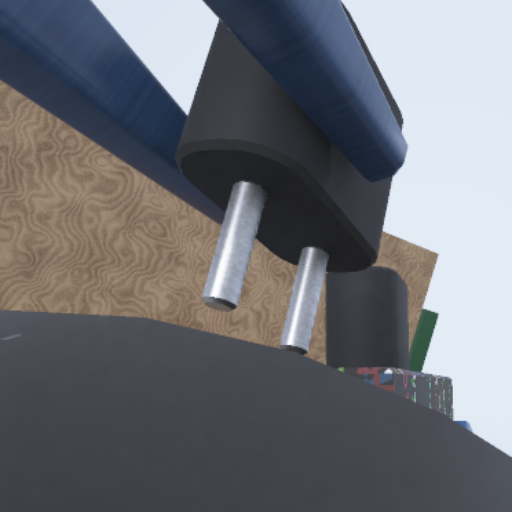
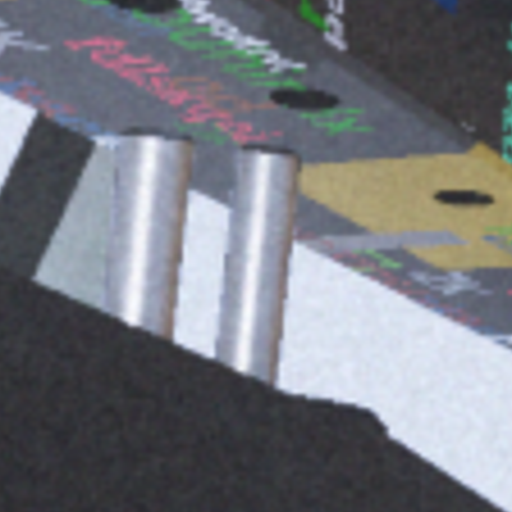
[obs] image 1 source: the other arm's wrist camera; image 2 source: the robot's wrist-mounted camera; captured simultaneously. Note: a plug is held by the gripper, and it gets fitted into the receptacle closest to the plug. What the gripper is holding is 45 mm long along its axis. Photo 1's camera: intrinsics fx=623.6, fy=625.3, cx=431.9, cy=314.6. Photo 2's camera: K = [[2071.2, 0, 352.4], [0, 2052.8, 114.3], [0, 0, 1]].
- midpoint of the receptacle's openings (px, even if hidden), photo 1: (258, 374)
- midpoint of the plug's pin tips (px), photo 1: (259, 331)
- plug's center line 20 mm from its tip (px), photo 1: (290, 203)
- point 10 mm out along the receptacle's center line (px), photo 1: (259, 301)
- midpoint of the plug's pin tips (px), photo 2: (218, 139)
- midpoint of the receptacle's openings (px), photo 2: (227, 52)
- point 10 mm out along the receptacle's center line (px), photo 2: (210, 203)
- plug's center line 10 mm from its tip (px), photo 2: (200, 298)
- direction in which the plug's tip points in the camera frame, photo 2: [0.11, -0.99, 0.03]
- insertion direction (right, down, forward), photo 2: [0.09, -0.95, 0.31]
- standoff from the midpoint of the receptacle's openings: 0.6 cm
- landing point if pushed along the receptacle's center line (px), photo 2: (227, 52)
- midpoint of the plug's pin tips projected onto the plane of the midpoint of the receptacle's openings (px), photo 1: (258, 374)

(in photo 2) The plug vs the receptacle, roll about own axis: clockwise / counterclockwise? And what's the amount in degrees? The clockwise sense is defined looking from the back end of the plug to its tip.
13° clockwise

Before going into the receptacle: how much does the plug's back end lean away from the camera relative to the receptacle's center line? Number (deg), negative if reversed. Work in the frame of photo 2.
16

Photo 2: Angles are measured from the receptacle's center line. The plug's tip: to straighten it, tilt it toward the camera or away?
Away, by 16°.

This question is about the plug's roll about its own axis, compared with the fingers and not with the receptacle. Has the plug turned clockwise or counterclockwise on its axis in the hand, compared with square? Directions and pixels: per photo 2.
counterclockwise
